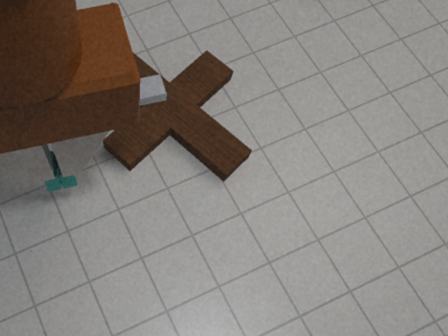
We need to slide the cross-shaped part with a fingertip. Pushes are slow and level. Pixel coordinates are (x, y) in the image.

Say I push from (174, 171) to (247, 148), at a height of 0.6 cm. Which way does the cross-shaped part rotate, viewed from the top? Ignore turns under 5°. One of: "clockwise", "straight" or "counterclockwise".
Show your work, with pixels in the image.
In the image, it goes mostly right.
The center of mass is at (169, 108).
The push's line passes below the center of mass.
Pushing right, below the center of mass, turns it counterclockwise.
Answer: counterclockwise
